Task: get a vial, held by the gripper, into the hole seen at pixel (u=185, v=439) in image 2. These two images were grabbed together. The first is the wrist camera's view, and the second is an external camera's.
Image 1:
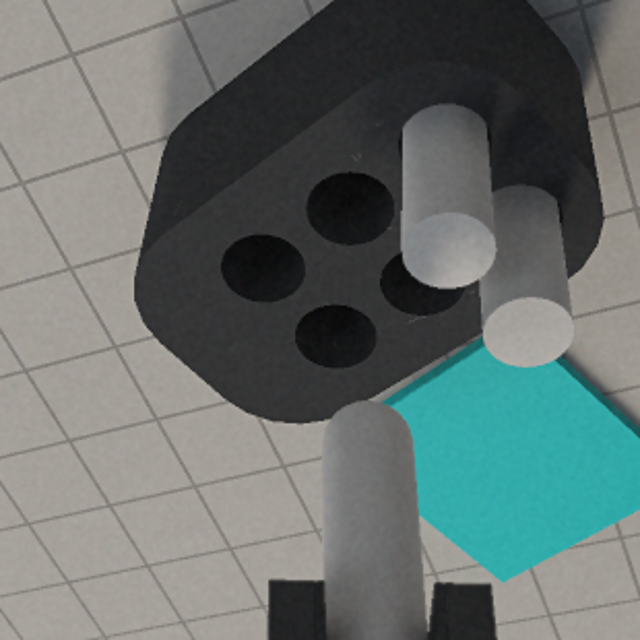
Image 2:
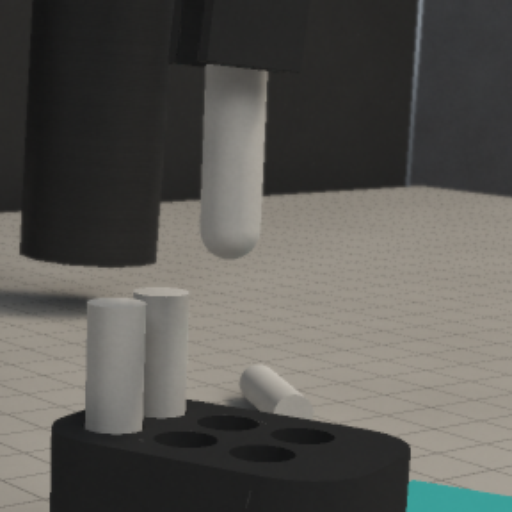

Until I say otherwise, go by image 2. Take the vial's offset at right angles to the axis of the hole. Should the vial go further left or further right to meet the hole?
left
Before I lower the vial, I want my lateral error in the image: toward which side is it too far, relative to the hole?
The right.
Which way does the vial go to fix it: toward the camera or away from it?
Toward the camera, 5.0 mm.
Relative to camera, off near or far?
Far
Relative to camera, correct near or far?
Near
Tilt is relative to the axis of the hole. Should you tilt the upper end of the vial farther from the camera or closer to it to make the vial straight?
closer
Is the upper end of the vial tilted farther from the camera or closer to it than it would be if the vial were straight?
farther
